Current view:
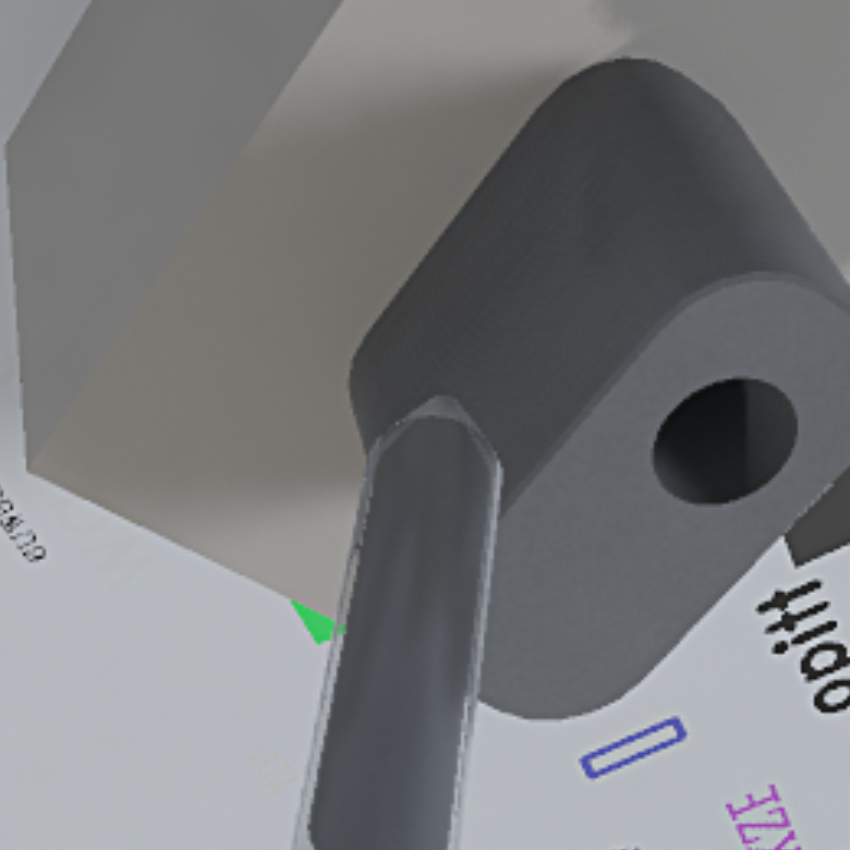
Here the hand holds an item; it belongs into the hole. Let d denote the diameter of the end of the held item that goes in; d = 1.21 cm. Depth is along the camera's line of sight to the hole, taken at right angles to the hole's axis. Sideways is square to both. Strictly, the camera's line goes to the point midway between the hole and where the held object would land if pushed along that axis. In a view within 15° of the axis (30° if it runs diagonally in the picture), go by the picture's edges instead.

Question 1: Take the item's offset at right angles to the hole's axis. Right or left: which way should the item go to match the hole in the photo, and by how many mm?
Right, 22.5 mm
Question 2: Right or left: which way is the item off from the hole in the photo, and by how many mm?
Left, 22.5 mm
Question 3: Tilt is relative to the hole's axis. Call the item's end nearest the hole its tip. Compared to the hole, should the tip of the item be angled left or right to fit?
Left.
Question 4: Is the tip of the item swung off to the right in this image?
Yes.
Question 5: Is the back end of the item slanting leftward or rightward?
It slants leftward.
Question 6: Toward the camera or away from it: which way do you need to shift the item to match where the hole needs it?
Away
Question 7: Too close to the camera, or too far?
Too close.
